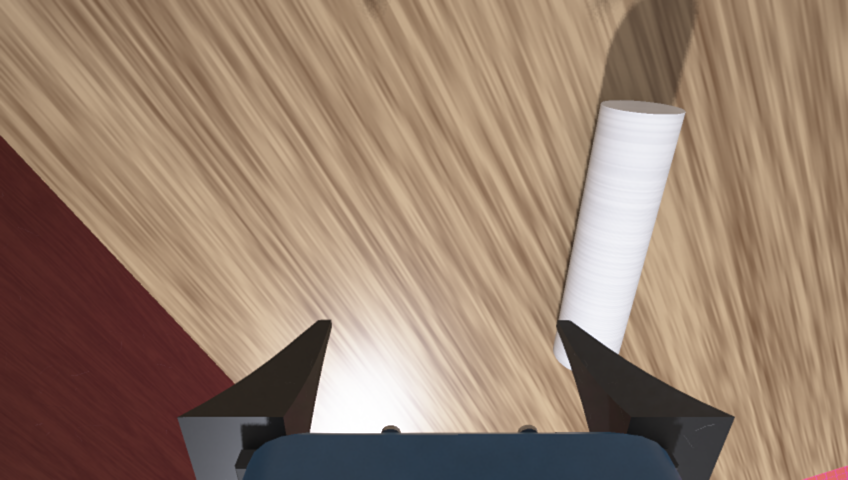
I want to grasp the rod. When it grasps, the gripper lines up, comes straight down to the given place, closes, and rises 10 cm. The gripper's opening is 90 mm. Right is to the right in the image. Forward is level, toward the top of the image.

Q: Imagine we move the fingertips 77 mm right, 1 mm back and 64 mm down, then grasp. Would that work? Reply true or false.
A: true
